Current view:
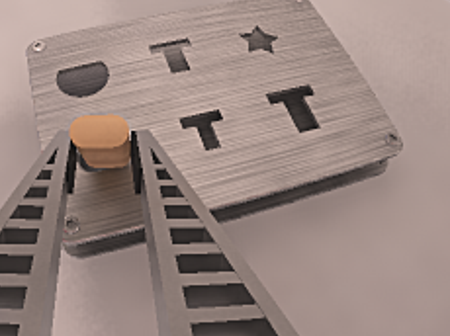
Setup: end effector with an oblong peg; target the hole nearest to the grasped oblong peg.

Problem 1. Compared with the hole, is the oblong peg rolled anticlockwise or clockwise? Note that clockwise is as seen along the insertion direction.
clockwise
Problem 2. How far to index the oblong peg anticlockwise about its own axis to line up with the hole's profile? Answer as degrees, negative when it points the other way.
13
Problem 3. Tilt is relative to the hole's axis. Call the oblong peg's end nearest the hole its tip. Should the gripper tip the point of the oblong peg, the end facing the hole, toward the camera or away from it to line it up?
Toward the camera
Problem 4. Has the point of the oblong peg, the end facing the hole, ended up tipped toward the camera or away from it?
Away from it
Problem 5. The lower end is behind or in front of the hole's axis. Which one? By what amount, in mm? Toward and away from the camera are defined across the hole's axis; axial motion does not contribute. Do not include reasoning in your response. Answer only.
in front, 2 mm
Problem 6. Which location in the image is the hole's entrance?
(102, 155)
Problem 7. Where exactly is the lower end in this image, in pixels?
(107, 154)
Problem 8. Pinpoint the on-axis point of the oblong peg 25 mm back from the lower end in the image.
(100, 135)
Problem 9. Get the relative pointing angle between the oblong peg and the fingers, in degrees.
38 degrees
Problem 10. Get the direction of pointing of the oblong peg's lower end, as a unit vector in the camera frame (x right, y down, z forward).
[0.05, 0.21, 0.98]
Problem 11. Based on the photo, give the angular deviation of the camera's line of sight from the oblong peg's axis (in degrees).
12 degrees
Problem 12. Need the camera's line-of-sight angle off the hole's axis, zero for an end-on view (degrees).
32 degrees
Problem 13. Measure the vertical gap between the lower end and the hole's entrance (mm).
3 mm
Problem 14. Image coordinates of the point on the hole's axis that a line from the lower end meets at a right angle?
(101, 151)
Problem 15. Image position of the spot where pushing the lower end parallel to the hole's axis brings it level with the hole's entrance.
(108, 158)
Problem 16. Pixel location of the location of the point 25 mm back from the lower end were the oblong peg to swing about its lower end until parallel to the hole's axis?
(99, 107)
